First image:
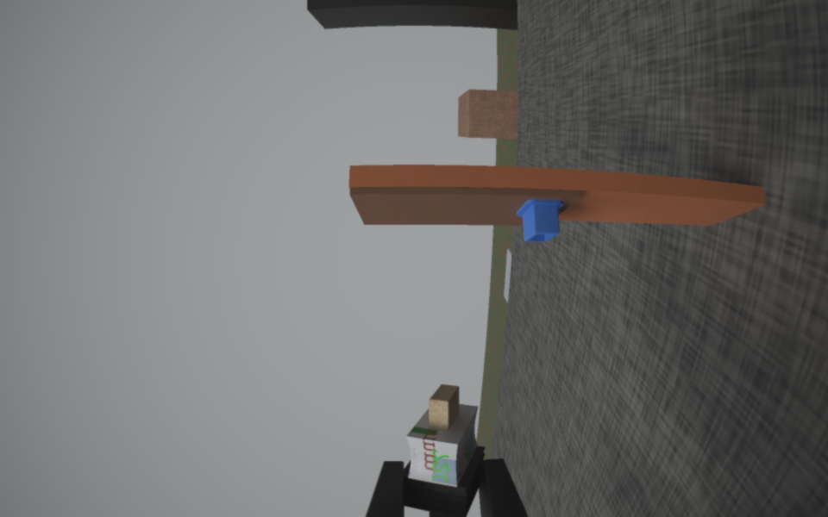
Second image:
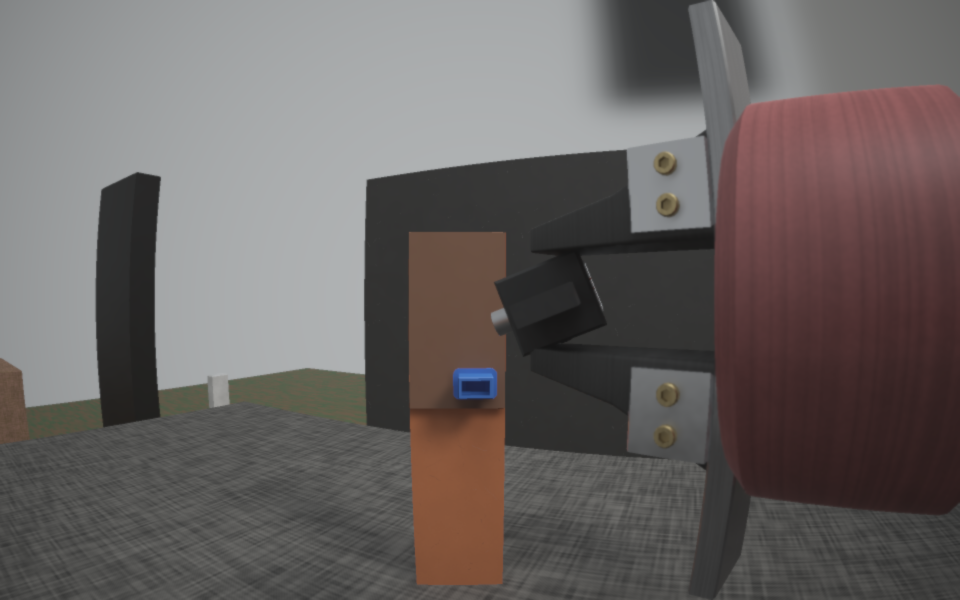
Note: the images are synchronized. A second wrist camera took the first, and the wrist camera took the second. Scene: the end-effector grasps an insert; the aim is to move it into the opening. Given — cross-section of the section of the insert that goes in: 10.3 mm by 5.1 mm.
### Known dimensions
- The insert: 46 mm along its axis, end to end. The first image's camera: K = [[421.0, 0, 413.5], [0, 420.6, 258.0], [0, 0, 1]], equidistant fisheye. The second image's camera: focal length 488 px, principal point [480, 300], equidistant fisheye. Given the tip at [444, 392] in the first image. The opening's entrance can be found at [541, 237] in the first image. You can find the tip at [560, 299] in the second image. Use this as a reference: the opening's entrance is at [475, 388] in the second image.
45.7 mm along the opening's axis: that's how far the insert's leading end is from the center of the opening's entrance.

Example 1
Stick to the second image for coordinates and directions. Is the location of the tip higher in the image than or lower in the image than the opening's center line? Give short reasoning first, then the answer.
Tip at [560, 299], opening at [475, 388]
Gap along the axis ≈ 45.7 mm
Pushed straight in, it lands at [536, 299]
Its miss has a component of 88.9 px up in the image
Scale that way ≈ 2.59 px/mm
Offset = 88.9 / 2.59 = 34.3 mm
=> higher
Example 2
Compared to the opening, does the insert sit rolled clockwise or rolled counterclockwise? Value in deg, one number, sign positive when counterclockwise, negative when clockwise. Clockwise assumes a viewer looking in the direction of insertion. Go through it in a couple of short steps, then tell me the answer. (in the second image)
Across its tip, its midline runs from [557, 291] to [563, 306]
Matched to the opening, that would run from [560, 290] to [560, 307]
So it's rolled about 22° counterclockwise
=> 22
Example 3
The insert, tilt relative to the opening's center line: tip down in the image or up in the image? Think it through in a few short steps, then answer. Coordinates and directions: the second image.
Tip at [560, 299]
30 mm back along its center line: [550, 302]
If it were straight, that would be at [586, 298]
The difference has a component of 4.0 px down in the image
At about 4.32 px/mm, that's 4.0 / 4.32 = 0.9 mm
Its rear end leans asin(0.9 / 30) = 2° that way, so its tip points up in the image
=> up
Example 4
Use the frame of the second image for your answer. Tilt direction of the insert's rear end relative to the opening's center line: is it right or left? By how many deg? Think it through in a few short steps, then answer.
Tip at [560, 299]
30 mm back along its center line: [550, 302]
If it were straight, that would be at [586, 298]
The difference has a component of 34.5 px left
At about 4.19 px/mm, that's 34.5 / 4.19 = 8.2 mm
Its rear end leans asin(8.2 / 30) = 16° that way, so its tip points right
=> left, 16°
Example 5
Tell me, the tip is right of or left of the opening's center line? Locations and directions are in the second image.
right
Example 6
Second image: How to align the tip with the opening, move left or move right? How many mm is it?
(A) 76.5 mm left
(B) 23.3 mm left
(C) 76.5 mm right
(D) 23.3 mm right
B
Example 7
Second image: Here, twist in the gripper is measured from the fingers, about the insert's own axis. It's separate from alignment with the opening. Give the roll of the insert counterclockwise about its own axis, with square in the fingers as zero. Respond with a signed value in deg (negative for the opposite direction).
21
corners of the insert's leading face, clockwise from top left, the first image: [441, 384], [458, 386], [447, 401], [429, 399]
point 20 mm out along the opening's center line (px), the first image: [543, 298]
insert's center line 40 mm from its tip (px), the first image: [444, 508]
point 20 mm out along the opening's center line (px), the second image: [477, 398]
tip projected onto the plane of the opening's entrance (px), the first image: [443, 219]
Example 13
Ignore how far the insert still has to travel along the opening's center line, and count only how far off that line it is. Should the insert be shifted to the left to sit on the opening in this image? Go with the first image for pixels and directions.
No
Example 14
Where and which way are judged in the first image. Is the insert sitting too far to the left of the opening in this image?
Yes
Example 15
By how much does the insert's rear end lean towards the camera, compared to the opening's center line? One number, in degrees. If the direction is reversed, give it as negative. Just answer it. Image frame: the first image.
-16
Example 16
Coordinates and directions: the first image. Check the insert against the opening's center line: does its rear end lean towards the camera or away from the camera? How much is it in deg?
away, 16°
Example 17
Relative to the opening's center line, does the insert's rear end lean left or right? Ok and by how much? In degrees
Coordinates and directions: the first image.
left, 1°
